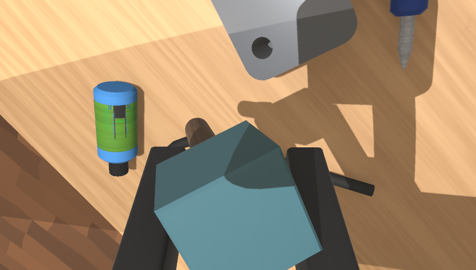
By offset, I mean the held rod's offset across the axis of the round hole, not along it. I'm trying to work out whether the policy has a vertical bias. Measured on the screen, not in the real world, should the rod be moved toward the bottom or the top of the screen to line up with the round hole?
Top

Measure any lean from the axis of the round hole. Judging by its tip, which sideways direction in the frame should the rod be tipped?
Right

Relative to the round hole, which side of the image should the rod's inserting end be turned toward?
Right

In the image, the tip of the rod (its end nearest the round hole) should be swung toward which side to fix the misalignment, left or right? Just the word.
right

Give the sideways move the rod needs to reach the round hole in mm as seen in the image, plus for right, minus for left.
+14.8 mm

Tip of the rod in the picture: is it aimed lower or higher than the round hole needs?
lower
